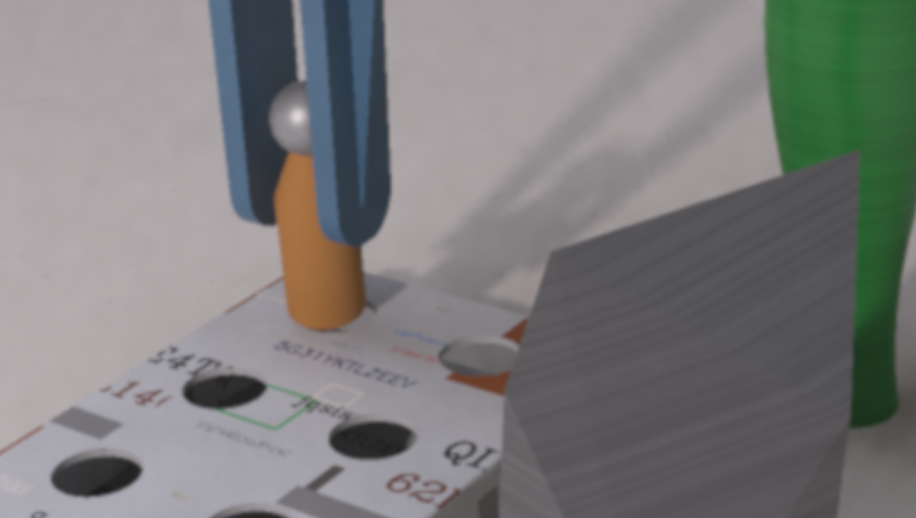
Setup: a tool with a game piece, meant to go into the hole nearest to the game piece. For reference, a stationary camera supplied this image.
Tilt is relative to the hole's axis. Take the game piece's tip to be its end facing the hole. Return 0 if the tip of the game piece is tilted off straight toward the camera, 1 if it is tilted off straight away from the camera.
1
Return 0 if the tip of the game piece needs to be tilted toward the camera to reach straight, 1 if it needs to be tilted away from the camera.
0
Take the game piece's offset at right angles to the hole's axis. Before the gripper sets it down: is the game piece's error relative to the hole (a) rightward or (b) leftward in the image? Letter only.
b
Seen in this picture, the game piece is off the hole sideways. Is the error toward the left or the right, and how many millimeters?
Toward the left, 2 mm
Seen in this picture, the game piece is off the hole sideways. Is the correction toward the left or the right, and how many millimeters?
Toward the right, 2 mm
